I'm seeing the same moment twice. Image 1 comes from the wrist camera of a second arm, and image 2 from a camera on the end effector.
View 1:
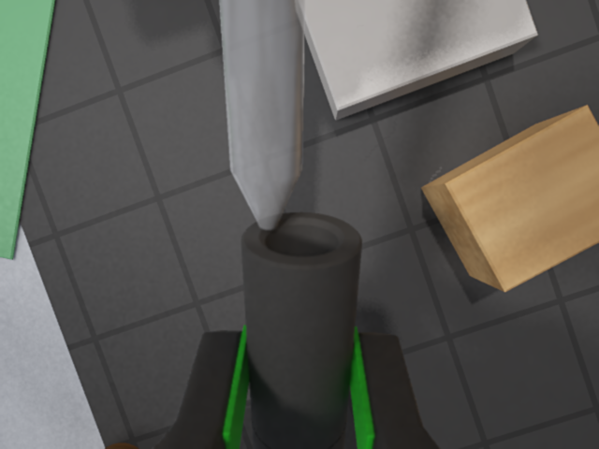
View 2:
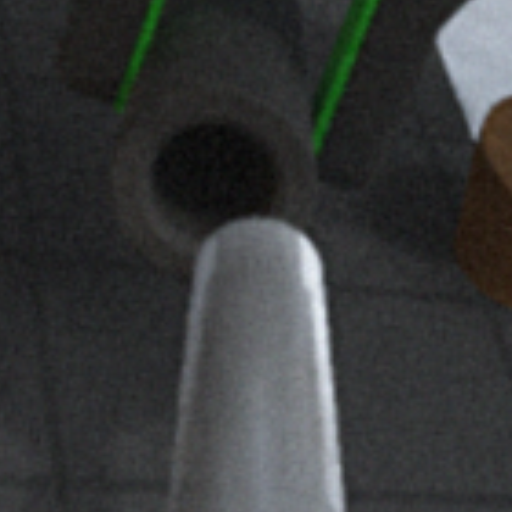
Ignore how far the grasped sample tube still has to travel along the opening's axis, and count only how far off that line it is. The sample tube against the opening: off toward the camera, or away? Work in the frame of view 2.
away

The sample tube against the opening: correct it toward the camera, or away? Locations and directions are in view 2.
toward the camera

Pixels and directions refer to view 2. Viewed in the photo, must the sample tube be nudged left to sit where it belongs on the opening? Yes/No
Yes
